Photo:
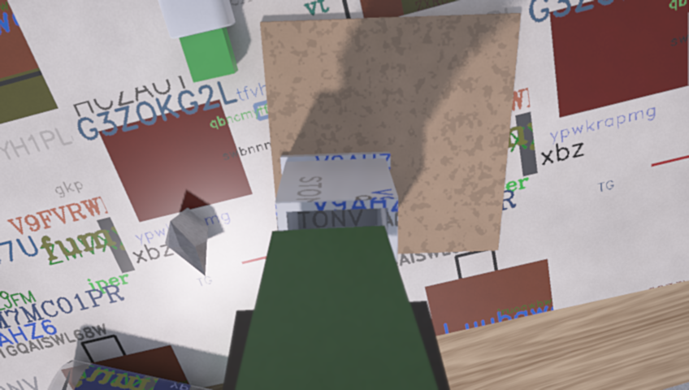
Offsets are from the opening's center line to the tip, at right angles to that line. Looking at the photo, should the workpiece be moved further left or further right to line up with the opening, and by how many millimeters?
Further right, 3 mm
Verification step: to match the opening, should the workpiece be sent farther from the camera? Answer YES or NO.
YES
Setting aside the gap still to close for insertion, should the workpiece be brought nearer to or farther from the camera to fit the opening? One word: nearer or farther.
farther
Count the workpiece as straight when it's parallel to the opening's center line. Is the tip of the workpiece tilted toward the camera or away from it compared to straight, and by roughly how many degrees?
Away from the camera, 3°
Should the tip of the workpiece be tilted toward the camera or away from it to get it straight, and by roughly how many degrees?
Toward the camera, 3°
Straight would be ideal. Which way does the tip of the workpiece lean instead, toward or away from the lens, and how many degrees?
Away from the lens, 3°
